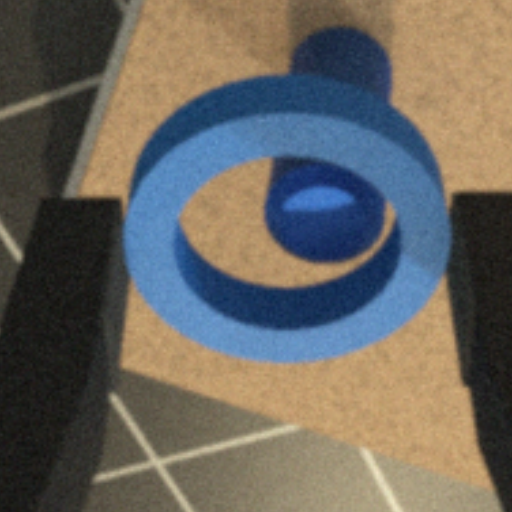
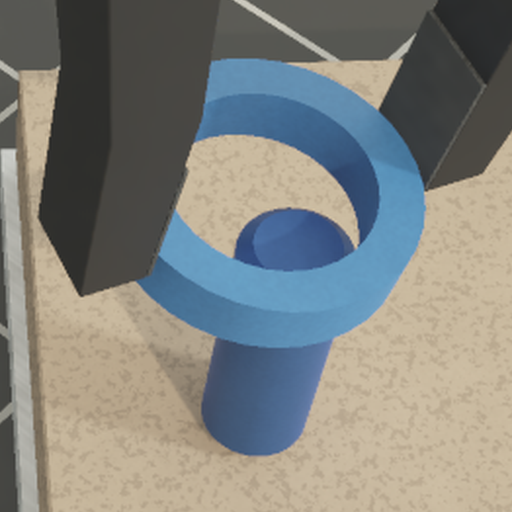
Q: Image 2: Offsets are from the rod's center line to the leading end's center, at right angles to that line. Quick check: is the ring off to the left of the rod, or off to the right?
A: It's off to the left.

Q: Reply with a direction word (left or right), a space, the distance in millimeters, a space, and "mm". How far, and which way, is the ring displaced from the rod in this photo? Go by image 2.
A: left 6 mm

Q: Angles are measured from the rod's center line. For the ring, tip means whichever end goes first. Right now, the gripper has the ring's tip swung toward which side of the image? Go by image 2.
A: Left

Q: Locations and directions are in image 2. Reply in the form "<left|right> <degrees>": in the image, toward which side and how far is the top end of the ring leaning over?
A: right 7
